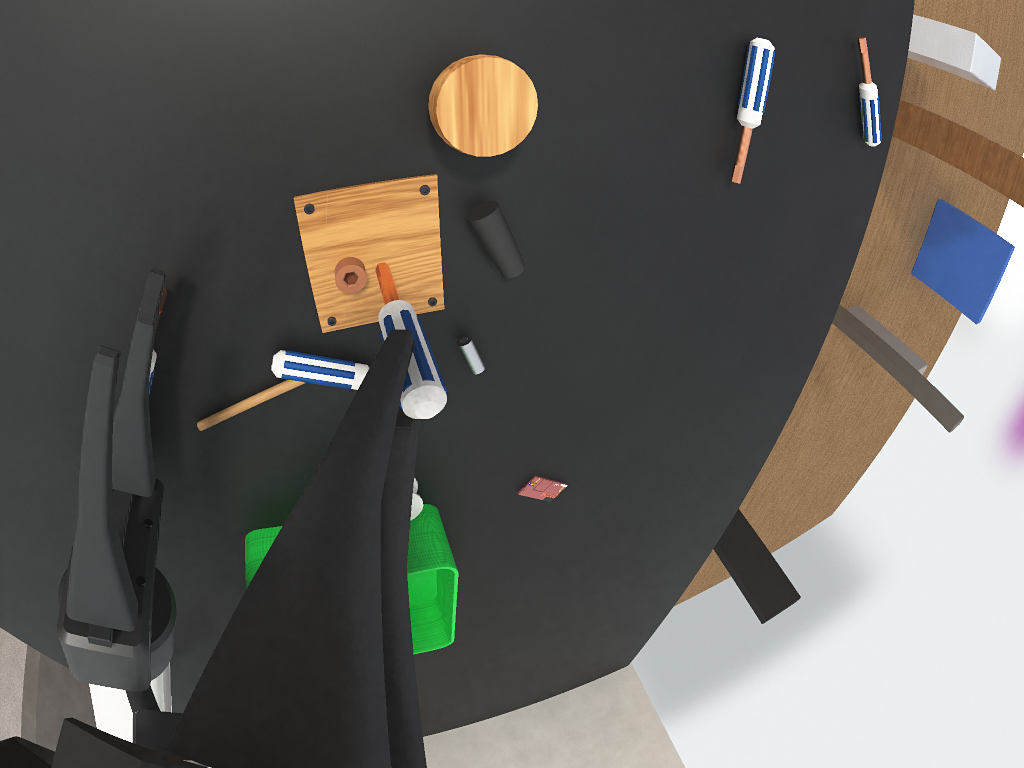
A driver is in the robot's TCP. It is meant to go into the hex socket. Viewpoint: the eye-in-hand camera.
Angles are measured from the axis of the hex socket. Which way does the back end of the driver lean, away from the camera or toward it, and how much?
Away from the camera, 3 degrees.
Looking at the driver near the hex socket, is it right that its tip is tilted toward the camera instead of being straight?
Yes
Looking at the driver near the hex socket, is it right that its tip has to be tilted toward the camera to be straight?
No
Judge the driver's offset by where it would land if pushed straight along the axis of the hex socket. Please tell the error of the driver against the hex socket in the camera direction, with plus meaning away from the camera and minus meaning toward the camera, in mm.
-5.1 mm
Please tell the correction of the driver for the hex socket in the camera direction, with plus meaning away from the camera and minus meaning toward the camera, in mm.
+5.1 mm
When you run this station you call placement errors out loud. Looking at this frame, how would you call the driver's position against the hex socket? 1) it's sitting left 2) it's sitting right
2
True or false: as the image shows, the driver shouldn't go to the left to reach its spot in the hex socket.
False
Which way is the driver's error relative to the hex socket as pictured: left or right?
Right
